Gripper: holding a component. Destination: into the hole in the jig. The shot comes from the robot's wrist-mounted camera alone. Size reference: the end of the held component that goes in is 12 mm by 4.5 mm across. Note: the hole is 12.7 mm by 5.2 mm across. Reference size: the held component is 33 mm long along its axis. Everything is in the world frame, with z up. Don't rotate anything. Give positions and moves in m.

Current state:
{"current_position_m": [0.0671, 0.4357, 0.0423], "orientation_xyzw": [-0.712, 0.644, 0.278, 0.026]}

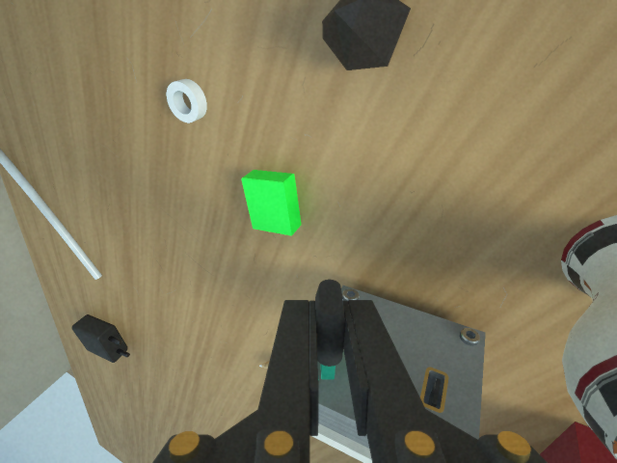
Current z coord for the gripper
0.0423 m
